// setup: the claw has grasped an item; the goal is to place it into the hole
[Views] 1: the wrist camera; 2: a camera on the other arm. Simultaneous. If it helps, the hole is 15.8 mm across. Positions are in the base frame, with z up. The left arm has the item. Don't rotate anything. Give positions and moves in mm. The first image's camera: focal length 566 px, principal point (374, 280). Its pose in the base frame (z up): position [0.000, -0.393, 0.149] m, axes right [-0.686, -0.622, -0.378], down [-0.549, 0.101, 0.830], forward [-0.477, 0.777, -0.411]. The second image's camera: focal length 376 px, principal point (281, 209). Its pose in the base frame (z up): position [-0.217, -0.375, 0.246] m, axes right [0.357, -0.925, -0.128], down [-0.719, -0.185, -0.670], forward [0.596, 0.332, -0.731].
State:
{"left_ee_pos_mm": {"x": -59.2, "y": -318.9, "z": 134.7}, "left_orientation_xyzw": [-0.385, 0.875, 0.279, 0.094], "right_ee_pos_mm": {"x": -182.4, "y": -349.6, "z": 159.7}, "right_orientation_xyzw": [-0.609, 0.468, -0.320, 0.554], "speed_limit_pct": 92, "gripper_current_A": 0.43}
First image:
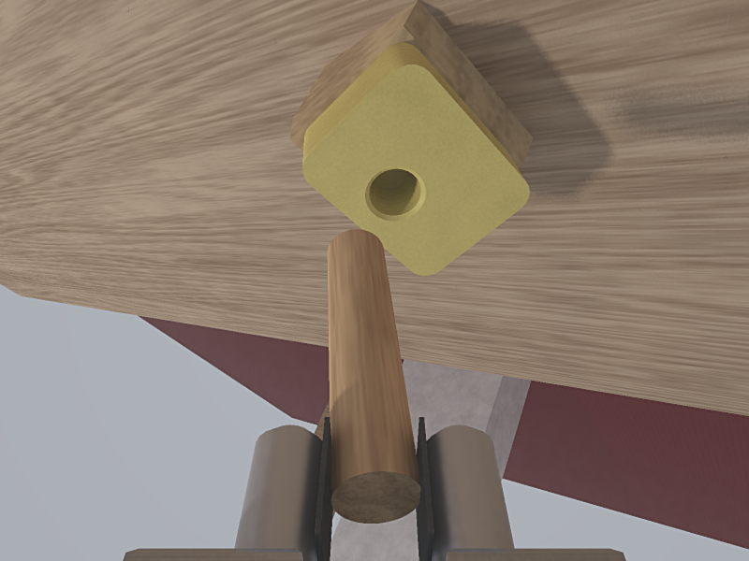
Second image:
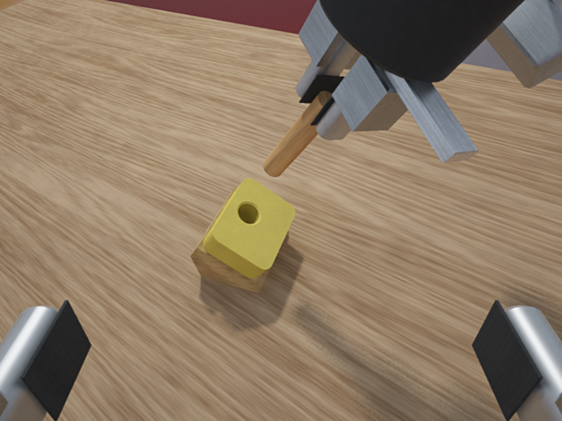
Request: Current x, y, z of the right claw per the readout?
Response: {"x": -182.4, "y": -349.6, "z": 159.7}

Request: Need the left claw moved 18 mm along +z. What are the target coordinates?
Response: {"x": -59.2, "y": -318.9, "z": 152.7}

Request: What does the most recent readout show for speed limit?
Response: 92%
